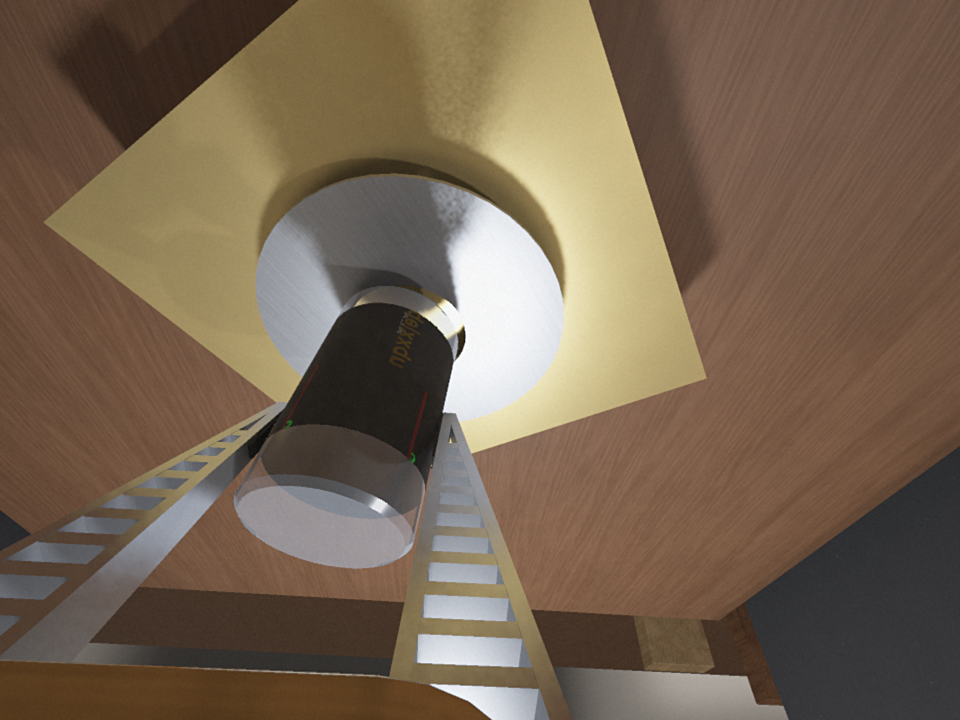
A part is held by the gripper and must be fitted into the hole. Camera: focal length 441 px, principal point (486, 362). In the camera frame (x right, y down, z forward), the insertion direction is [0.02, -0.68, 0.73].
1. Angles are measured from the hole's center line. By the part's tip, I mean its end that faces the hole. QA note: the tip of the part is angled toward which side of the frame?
Right
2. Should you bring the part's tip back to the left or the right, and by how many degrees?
The left, 4°
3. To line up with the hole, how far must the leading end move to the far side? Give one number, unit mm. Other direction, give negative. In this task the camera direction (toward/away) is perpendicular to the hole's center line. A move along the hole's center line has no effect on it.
+6.6
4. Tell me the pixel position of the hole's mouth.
(408, 334)
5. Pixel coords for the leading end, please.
(399, 334)
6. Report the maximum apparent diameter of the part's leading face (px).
111 px
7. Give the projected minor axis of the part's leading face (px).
81 px
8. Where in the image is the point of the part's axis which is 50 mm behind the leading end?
(364, 424)
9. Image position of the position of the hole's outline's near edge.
(420, 287)
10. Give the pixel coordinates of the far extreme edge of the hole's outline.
(398, 373)
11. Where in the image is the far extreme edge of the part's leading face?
(391, 370)
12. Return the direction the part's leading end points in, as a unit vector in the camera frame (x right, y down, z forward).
[0.10, -0.67, 0.73]
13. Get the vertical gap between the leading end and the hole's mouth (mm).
8.8 mm
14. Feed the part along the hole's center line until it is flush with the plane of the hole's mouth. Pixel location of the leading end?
(403, 321)
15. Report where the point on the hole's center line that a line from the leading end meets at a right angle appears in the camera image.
(405, 347)
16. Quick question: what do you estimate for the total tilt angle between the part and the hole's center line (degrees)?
4 degrees
